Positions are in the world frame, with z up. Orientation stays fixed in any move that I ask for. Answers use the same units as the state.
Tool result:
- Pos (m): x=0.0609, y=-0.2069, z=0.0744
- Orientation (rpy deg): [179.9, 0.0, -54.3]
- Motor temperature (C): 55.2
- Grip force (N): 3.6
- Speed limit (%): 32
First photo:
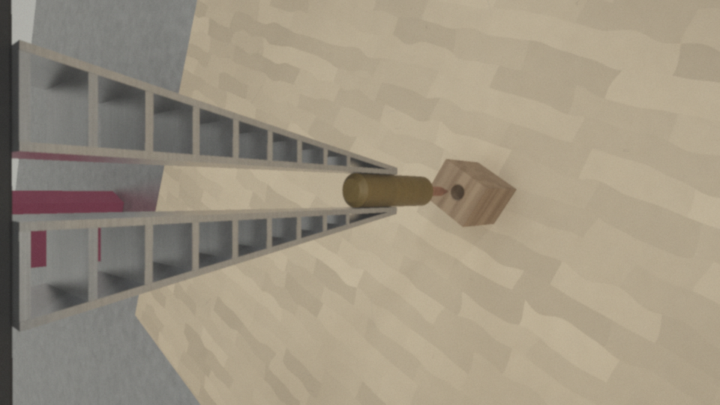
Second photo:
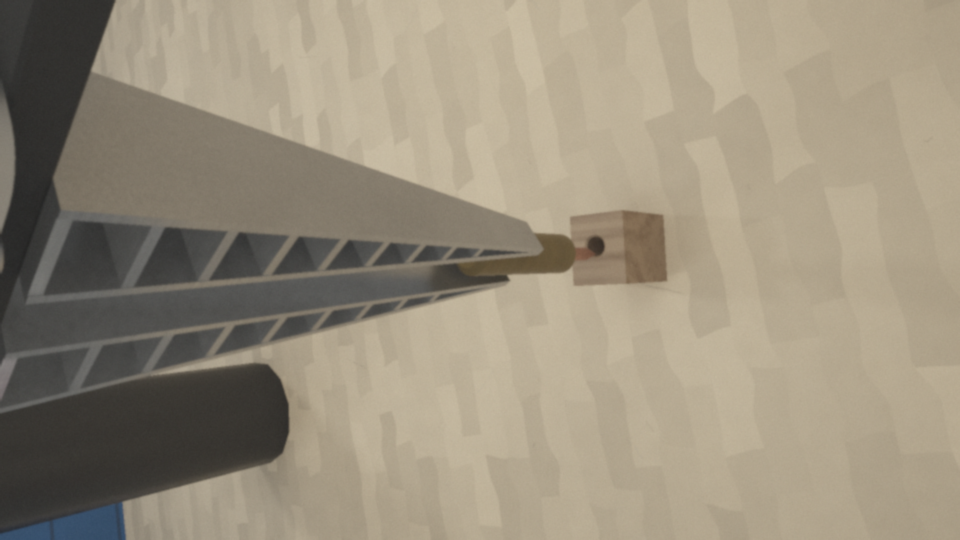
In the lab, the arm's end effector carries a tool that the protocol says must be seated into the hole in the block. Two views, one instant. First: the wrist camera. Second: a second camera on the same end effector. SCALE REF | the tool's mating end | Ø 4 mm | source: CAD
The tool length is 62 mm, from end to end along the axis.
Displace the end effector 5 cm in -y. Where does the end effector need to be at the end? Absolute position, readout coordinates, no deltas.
x=0.0609, y=-0.2569, z=0.0744
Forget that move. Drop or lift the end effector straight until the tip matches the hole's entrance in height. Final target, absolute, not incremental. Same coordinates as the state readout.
x=0.0609, y=-0.2069, z=0.0717
